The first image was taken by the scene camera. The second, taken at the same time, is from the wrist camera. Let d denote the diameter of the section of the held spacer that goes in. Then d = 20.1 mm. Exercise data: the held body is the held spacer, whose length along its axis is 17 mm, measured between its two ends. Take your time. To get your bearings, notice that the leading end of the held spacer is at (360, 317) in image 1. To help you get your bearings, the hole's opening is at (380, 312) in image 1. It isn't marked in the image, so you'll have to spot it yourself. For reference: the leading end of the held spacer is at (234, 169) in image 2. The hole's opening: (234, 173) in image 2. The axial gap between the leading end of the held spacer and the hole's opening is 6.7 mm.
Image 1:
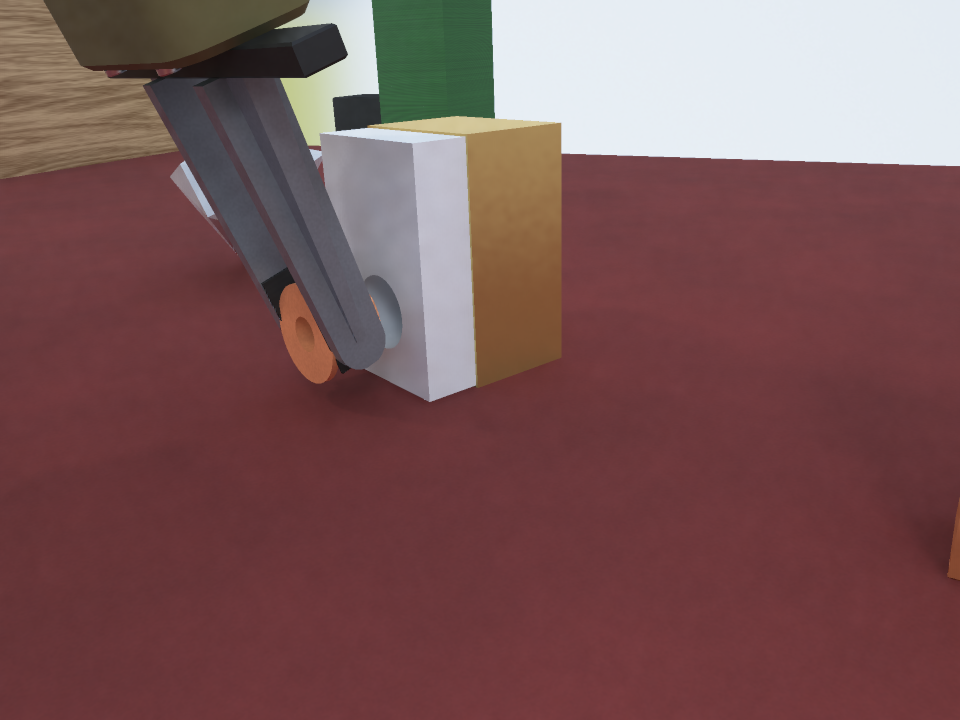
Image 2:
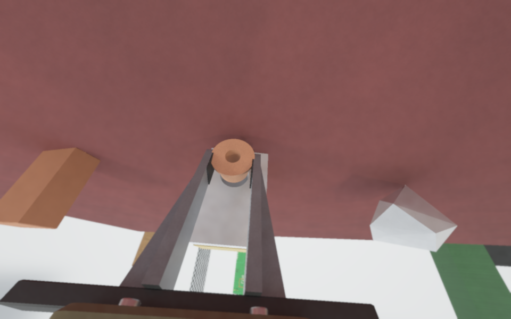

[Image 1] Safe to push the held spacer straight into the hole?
Yes. It's lined up and straight, so push it straight in.
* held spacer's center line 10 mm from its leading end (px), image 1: (328, 327)
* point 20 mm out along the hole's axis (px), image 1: (317, 329)
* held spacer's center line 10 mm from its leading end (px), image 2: (233, 162)
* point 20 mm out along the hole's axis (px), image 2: (233, 159)
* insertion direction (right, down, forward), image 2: [-0.08, 0.52, 0.85]
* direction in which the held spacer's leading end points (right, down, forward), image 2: [-0.05, 0.53, 0.84]
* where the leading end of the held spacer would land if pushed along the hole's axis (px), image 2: (234, 173)
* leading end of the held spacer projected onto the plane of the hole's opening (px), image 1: (380, 312)
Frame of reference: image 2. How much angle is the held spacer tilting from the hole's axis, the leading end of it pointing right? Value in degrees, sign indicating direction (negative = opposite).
2
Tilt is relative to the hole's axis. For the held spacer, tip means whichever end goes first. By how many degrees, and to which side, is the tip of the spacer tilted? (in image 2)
2° to the right
